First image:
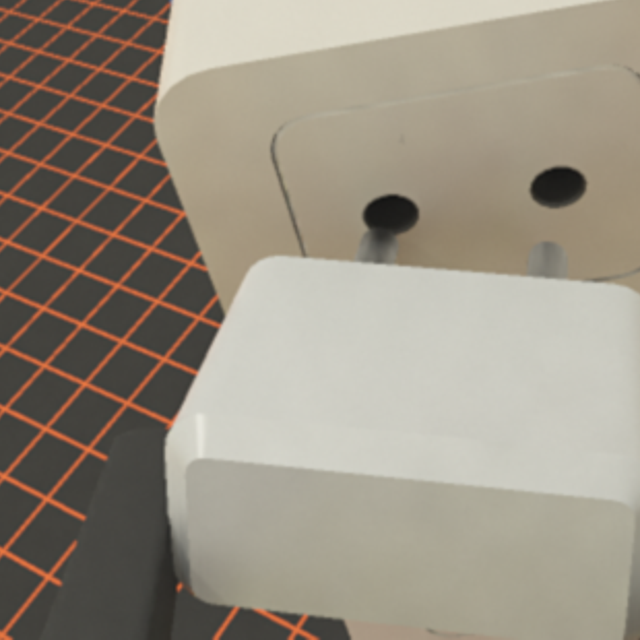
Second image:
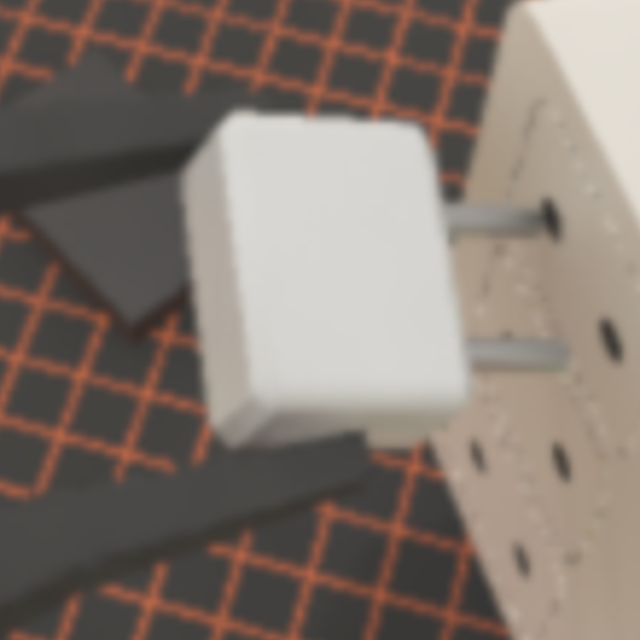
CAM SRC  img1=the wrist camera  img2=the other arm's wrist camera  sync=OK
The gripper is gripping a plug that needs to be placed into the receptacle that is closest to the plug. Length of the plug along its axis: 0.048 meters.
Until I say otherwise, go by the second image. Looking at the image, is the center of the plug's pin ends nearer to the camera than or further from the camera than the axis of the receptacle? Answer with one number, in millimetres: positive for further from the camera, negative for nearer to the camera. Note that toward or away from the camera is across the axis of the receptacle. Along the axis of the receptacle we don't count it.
5
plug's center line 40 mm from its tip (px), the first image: [417, 486]
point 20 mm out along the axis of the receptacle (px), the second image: [438, 318]
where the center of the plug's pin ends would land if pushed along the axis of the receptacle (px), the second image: [568, 283]
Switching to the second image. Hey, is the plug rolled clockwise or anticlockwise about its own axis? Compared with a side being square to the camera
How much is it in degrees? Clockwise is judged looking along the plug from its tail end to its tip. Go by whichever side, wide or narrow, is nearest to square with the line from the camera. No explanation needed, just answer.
anticlockwise, 23°
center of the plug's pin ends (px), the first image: [463, 249]
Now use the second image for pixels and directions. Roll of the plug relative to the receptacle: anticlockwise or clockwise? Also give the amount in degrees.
clockwise, 10°
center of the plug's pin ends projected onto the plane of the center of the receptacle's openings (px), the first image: [461, 233]
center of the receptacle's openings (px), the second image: [581, 279]
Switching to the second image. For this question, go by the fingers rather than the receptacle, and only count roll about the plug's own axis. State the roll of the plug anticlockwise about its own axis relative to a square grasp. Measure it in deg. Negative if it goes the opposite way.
-1
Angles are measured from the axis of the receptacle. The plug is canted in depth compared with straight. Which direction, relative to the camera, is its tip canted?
Away from the camera
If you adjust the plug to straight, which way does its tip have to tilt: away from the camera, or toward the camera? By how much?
Toward the camera, 13 degrees
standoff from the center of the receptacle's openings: 3 mm
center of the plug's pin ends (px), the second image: [551, 288]
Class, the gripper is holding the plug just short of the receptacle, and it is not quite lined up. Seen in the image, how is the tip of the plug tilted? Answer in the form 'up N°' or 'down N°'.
down 15°
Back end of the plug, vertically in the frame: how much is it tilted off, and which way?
15°, up
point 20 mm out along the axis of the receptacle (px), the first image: [493, 341]
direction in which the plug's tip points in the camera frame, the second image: [0.93, 0.05, 0.36]
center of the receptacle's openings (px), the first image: [474, 201]
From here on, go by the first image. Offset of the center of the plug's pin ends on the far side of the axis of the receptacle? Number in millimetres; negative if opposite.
5
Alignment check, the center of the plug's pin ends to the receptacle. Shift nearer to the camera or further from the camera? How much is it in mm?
nearer, 5 mm
